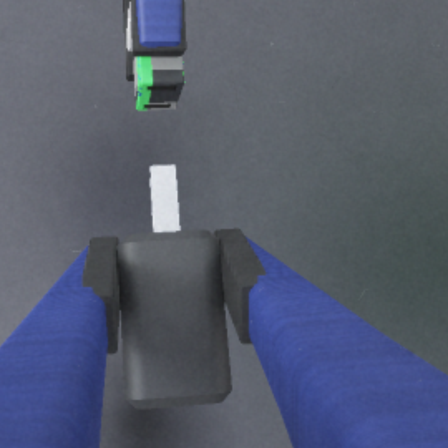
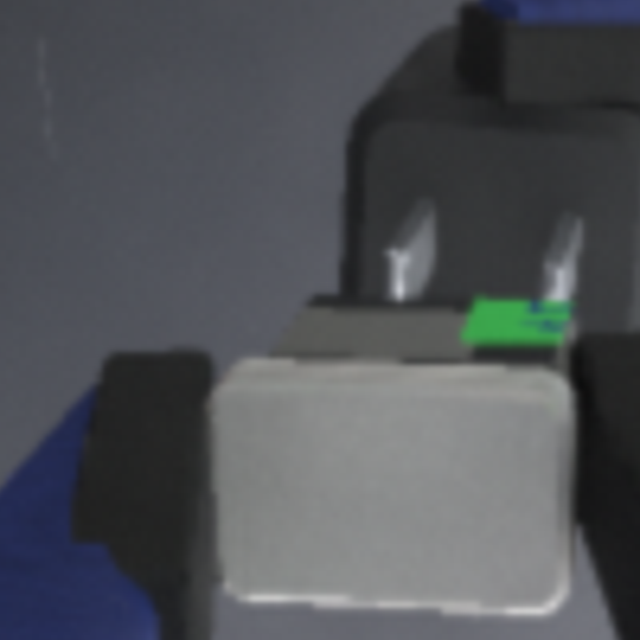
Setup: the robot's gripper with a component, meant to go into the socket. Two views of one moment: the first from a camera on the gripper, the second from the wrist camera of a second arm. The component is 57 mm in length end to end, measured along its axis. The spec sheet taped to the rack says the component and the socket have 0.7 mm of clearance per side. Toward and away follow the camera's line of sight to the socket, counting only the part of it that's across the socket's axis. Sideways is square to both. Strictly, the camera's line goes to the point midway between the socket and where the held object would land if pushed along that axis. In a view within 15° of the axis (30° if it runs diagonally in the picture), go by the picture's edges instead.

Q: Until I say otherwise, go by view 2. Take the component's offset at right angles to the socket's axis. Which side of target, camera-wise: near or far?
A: Far.
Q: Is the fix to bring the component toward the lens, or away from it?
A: Toward the lens, 0.8 mm.
